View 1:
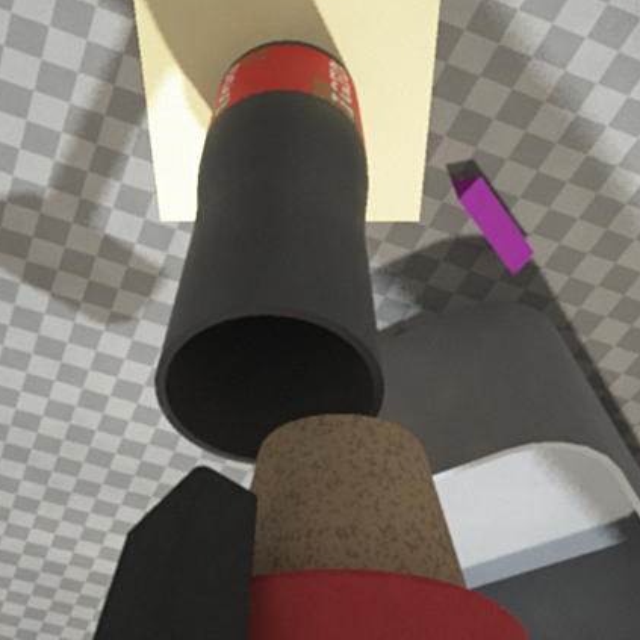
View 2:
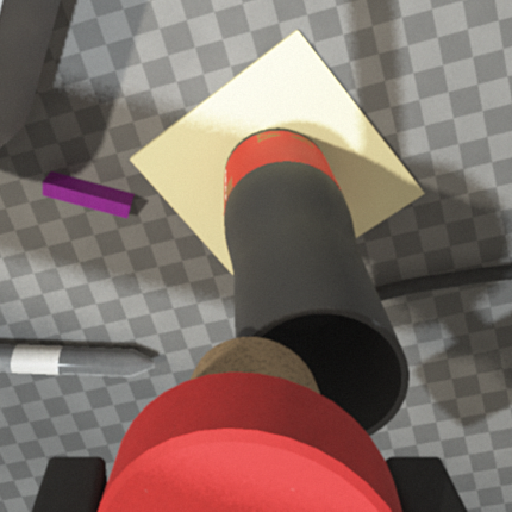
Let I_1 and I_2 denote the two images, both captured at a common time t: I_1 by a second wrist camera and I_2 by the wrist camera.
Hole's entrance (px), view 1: (269, 392)
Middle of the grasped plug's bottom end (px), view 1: (341, 458)
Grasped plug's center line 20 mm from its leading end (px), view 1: (345, 614)
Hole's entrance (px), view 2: (321, 379)
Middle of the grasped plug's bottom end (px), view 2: (253, 396)
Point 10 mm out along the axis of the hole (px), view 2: (331, 422)
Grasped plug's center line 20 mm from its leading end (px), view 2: (251, 484)
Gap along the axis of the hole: 4.7 mm
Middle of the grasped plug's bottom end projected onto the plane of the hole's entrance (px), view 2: (252, 377)
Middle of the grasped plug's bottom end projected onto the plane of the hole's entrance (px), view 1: (340, 431)

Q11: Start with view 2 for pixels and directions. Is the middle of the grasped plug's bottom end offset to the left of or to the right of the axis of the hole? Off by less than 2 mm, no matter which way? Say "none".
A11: Left

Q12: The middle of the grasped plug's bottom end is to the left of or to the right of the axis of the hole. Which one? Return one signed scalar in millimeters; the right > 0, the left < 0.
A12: -14.7

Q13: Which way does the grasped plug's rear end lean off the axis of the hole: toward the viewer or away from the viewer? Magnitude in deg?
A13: Toward, 7.8°
